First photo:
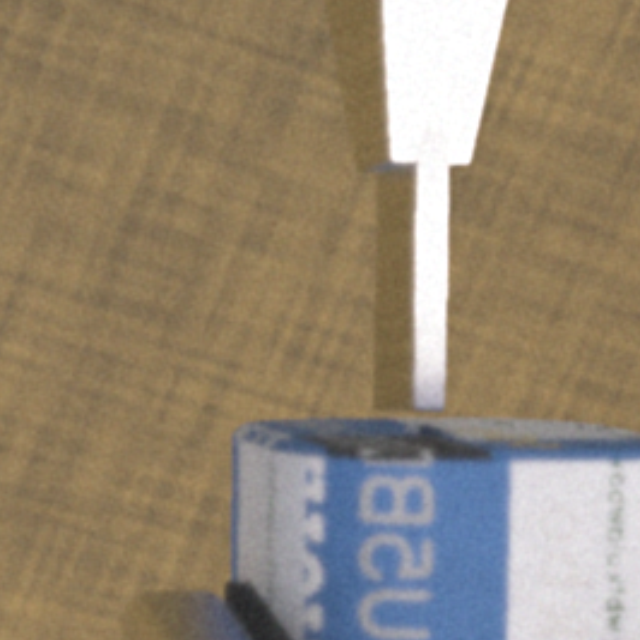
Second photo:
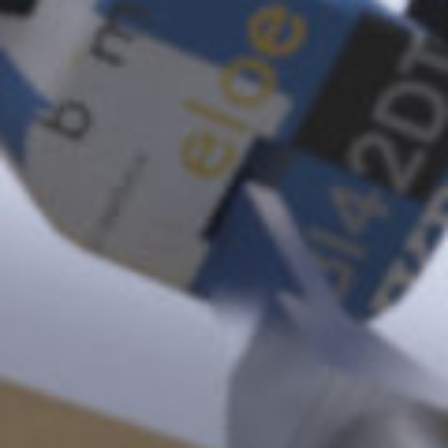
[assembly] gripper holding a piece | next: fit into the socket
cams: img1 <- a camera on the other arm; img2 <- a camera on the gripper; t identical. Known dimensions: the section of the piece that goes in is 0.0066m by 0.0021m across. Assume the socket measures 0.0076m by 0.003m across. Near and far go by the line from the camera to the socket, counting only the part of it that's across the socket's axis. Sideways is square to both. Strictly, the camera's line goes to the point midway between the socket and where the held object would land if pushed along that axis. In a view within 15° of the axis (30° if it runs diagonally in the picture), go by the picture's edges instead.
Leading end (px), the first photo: [407, 410]
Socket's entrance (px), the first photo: [420, 428]
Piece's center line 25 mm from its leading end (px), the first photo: [413, 64]
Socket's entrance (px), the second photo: [247, 194]
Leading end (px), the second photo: [234, 232]
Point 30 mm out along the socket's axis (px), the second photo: [415, 367]
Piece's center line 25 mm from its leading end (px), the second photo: [326, 410]
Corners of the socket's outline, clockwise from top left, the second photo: [256, 132], [299, 150], [239, 256], [196, 238]
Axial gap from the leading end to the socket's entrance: 0.10 cm
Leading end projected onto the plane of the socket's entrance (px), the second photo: [229, 226]
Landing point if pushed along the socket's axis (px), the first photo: [407, 425]

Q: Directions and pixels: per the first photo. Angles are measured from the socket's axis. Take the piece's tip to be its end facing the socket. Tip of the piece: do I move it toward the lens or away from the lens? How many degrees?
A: Away from the lens, 6°

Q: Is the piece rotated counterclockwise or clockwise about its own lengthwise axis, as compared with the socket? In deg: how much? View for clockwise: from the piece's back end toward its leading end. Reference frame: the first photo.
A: Counterclockwise, 4 degrees

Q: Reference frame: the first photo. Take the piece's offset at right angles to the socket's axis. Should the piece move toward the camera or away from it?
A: toward

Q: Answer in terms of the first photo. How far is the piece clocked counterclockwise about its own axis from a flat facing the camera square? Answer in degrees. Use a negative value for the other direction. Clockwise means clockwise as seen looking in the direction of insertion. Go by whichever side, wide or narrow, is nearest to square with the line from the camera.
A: 25

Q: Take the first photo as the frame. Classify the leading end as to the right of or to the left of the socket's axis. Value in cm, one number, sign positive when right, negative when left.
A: -0.08

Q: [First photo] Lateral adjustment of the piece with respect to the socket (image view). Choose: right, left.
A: Right
